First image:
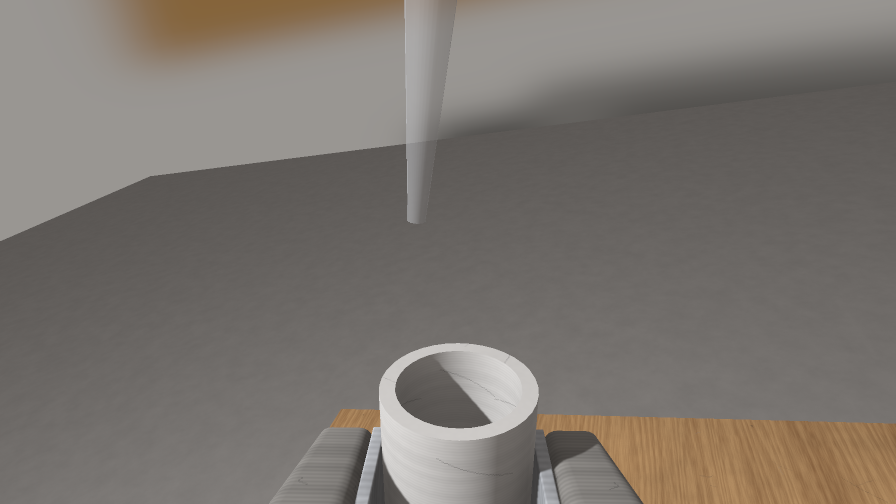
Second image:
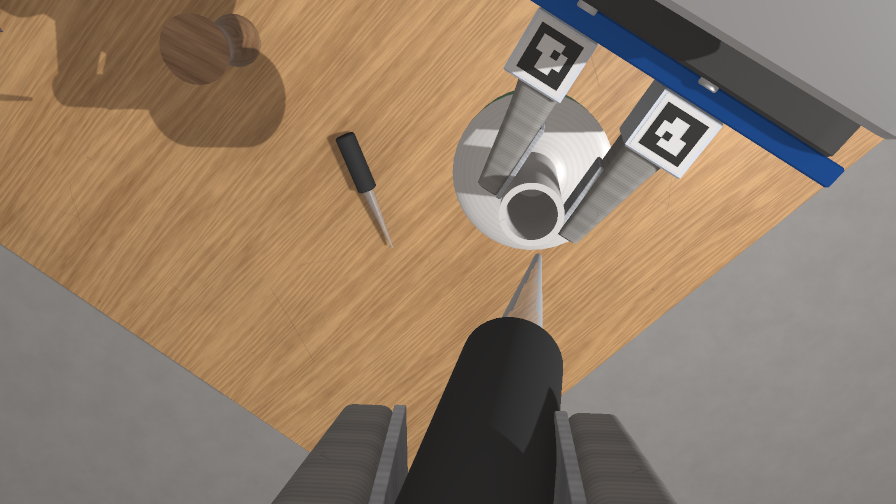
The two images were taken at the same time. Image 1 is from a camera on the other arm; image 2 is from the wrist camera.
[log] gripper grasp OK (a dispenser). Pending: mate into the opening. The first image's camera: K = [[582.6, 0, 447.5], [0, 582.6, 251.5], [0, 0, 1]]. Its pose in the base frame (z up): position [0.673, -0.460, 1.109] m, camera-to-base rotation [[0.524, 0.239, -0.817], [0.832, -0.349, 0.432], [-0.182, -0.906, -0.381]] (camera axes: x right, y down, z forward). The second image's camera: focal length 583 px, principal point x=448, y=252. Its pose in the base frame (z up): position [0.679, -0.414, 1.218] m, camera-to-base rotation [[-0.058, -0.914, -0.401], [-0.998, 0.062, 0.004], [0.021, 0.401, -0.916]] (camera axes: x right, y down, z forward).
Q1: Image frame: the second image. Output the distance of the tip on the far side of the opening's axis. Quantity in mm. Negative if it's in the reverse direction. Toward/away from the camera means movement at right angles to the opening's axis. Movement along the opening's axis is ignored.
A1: 6
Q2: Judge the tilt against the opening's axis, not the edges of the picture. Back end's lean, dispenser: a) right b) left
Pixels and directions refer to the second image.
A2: b
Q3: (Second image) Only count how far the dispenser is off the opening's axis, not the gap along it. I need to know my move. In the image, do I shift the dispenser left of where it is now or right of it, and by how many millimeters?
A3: Left of it, 2 mm
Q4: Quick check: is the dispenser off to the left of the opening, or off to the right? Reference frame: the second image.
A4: It's off to the right.
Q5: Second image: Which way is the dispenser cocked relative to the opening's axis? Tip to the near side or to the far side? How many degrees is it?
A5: far side, 1 degree
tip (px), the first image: x=416, y=220
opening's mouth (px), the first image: x=458, y=385
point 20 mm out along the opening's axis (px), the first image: x=460, y=217
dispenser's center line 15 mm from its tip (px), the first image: x=425, y=74
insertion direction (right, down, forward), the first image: [0.00, 0.92, 0.39]
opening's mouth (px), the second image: x=531, y=215
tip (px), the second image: x=538, y=256
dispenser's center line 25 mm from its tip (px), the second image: x=529, y=293
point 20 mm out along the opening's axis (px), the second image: x=531, y=235
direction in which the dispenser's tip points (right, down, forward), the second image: [0.22, -0.29, 0.93]
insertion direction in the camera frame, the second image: [0.14, -0.31, 0.94]
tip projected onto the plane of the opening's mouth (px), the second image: x=537, y=236
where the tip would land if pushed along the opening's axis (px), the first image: x=419, y=364
